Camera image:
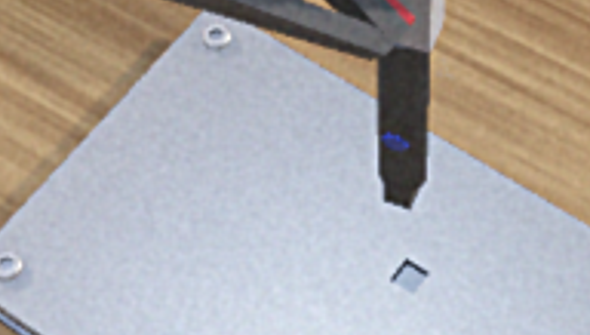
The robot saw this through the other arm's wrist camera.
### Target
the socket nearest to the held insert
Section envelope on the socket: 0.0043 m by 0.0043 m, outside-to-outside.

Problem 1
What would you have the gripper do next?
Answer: Swing the held insert's tail end 3° left and 2° closer to the camera, pivoting on its bottom. Turn it 15° clockwise, as seen from its tail end. Move the held insert 1.0 mm closer to the camera. Then push it straight in.

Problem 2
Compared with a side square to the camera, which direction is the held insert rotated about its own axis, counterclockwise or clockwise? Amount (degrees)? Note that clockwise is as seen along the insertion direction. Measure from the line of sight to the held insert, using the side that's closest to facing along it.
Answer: Unclear from this view: somewhere between 41° clockwise and 12° clockwise. A closer look or another angle would help.

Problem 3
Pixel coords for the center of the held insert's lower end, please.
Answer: (402, 195)

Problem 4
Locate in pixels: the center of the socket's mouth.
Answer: (409, 276)

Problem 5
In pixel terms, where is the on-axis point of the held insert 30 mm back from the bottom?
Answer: (403, 68)

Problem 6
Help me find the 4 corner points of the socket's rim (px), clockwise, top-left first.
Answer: (406, 257), (430, 272), (413, 295), (389, 279)

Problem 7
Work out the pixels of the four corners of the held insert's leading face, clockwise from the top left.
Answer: (393, 179), (421, 187), (410, 211), (383, 202)

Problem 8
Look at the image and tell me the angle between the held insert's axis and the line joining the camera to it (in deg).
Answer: 31°

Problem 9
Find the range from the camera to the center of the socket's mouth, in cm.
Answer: 26.5 cm

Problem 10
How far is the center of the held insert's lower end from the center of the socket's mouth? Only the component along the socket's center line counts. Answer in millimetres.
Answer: 22.9 mm

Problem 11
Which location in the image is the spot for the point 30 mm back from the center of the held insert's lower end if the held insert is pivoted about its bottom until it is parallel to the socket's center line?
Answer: (391, 77)

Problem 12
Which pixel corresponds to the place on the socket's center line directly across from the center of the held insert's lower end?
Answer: (403, 201)
